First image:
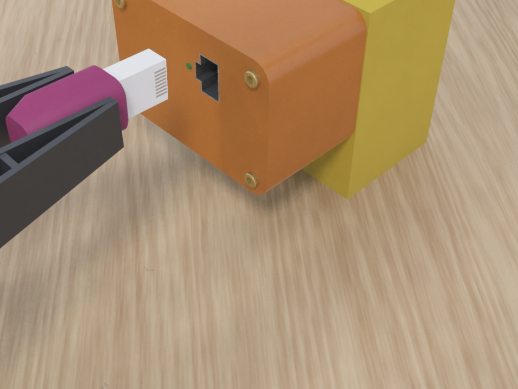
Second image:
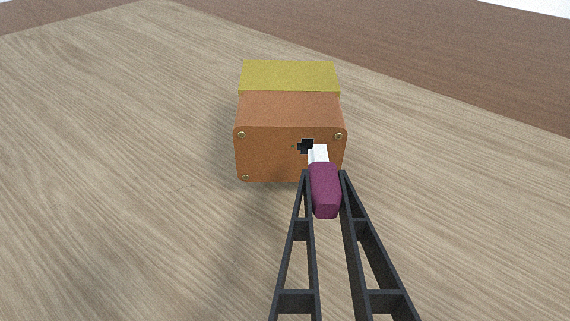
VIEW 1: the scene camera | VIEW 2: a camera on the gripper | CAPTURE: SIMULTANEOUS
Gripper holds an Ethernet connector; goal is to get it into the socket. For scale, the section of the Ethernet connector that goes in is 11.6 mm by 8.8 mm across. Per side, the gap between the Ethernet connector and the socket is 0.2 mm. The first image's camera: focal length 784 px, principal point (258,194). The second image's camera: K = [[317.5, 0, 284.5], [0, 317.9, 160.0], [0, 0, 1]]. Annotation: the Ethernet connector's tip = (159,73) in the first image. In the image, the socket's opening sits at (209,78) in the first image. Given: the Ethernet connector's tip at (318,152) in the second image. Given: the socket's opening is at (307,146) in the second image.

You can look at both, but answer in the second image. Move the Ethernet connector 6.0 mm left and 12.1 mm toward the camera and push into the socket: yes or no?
No. That move goes the wrong way. Move the Ethernet connector 6.0 mm left and 12.1 mm away from the camera. Then slide it straight in.
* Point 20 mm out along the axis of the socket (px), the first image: (153,108)
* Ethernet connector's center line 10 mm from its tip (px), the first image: (127,88)
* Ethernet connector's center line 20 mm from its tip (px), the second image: (322,179)
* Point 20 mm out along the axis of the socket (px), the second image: (309,169)
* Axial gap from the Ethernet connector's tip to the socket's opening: 20.0 mm
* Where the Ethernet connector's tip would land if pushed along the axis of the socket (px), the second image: (315,129)
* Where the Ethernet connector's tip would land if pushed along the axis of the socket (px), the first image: (218,43)
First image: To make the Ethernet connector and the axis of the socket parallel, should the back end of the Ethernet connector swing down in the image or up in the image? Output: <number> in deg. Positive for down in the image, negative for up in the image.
1.0
